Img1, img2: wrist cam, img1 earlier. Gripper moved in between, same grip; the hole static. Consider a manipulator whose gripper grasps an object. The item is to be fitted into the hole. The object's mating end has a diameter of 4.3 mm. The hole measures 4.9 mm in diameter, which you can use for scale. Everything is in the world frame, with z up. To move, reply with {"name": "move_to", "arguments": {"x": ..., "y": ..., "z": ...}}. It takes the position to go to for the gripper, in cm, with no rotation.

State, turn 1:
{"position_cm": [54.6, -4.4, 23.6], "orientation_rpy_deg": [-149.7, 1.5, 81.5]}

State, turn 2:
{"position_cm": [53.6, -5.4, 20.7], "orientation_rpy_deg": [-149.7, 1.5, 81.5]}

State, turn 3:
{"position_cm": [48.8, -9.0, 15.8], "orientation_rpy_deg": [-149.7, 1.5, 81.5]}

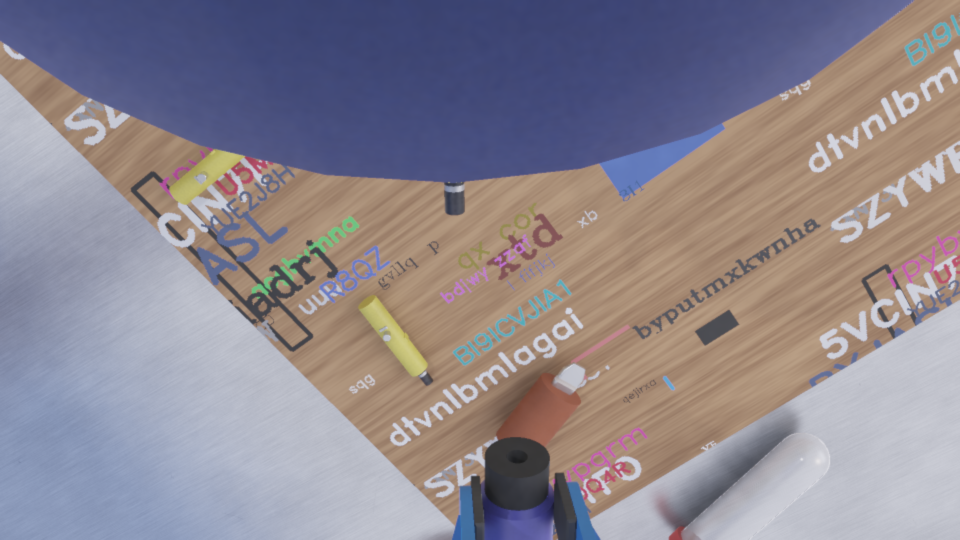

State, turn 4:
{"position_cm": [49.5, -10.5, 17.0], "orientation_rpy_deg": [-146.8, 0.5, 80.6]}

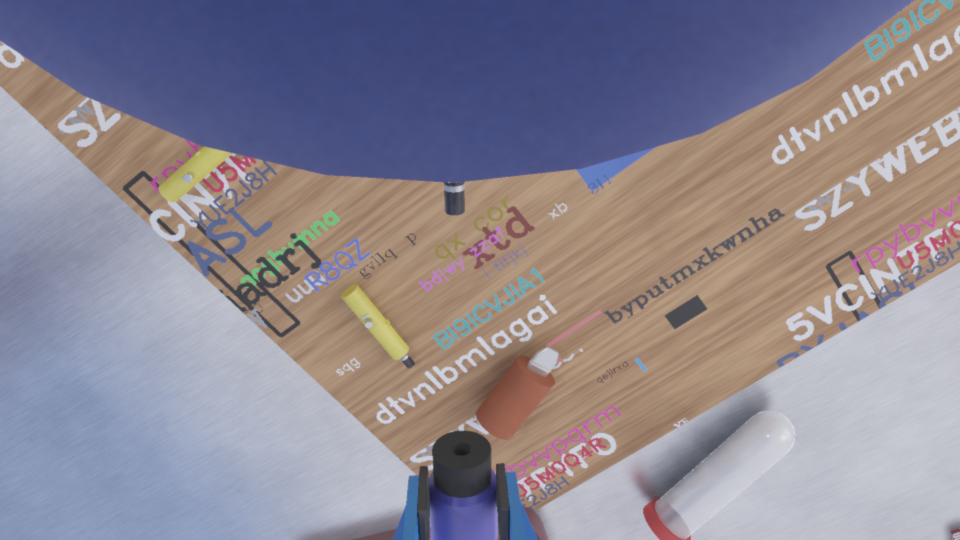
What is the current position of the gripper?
[49.5, -10.5, 17.0]

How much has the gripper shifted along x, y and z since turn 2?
[-4.1, -5.1, -3.7]

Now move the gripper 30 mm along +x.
{"name": "move_to", "arguments": {"x": 52.5, "y": -10.5, "z": 17.0}}
